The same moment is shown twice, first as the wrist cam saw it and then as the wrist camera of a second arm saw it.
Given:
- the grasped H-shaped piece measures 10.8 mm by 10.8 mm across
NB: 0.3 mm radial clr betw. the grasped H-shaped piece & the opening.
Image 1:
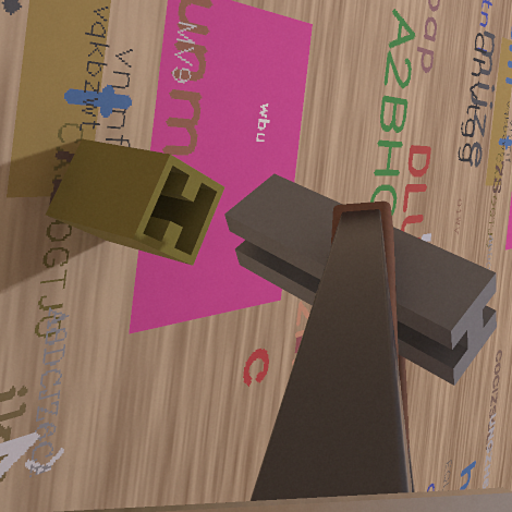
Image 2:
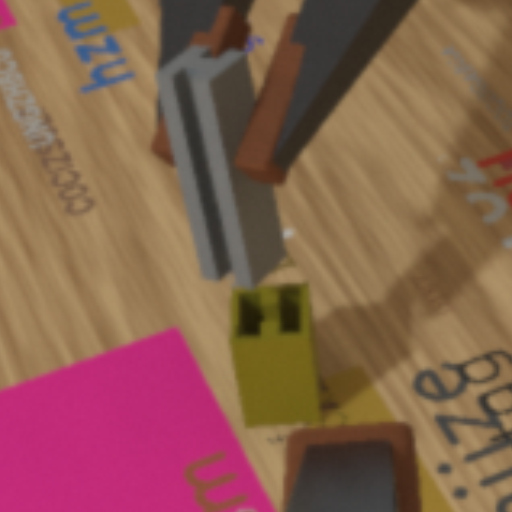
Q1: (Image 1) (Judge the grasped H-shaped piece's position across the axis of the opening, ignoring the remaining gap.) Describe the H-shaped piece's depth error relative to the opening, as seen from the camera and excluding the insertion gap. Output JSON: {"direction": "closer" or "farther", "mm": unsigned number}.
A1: {"direction": "farther", "mm": 3.1}
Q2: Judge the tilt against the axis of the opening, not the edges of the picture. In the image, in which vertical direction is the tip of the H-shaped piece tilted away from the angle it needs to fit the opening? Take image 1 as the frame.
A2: Up
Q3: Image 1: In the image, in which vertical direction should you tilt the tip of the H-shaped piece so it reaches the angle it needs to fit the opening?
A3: Down
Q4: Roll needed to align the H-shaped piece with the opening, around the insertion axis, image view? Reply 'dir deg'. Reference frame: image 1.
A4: ccw 31
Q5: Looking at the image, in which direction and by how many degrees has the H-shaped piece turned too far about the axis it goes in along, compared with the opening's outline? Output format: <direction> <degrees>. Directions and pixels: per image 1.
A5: clockwise 31
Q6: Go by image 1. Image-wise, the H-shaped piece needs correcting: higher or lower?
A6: Lower
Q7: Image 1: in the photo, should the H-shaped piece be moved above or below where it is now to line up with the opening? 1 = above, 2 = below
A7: 2
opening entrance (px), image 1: (182, 211)
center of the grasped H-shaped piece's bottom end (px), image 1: (256, 219)
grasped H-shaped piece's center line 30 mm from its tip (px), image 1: (415, 299)
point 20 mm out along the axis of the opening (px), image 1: (276, 233)
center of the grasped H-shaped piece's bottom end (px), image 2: (245, 267)
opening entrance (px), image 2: (269, 312)
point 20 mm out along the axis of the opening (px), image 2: (256, 229)
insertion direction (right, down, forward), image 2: [0.07, 0.74, 0.67]
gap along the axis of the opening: 13.1 mm
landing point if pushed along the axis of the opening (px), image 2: (254, 321)
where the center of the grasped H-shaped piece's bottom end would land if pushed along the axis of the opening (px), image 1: (197, 205)
